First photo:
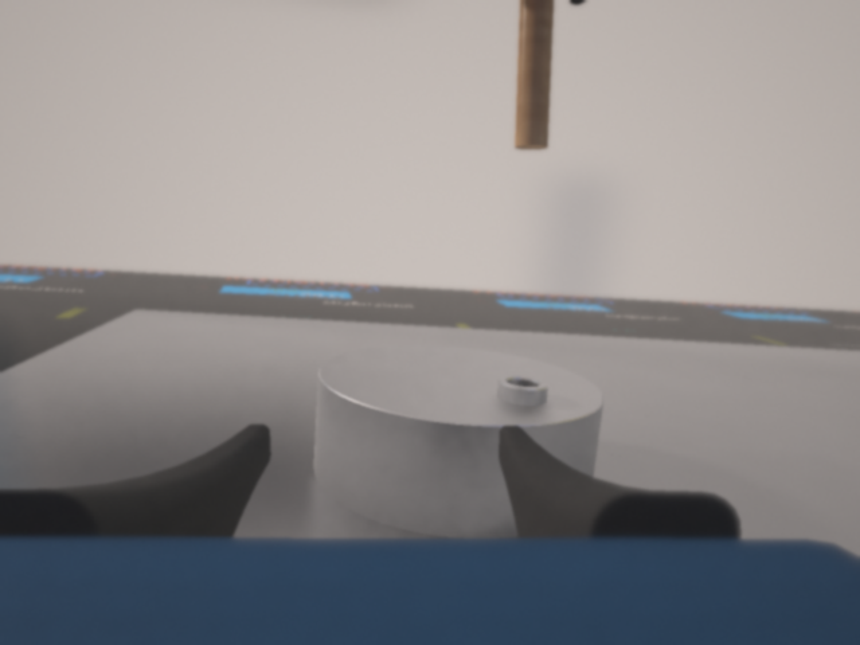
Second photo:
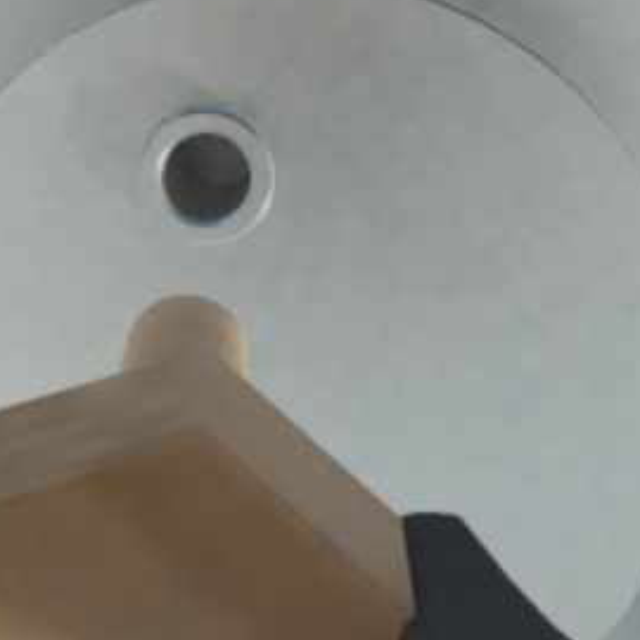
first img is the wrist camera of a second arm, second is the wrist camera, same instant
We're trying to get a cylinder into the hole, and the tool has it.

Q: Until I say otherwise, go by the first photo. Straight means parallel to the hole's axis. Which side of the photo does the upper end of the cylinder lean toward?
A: The left.
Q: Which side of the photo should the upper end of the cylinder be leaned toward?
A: The right.
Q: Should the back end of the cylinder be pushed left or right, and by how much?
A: Right, 4°
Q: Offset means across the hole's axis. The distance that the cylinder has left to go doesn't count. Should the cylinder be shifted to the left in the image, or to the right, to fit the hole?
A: It should be shifted to the right.
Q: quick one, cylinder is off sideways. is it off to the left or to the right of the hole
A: to the left
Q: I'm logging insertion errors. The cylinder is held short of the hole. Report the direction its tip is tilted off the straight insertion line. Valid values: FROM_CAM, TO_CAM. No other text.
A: TO_CAM
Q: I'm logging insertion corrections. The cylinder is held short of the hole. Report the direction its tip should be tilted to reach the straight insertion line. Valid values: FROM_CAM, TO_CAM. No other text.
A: FROM_CAM
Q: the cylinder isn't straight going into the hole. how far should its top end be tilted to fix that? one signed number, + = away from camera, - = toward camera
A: -2°
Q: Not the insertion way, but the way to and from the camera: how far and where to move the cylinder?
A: 1 mm closer to the camera
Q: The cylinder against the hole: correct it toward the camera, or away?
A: toward the camera
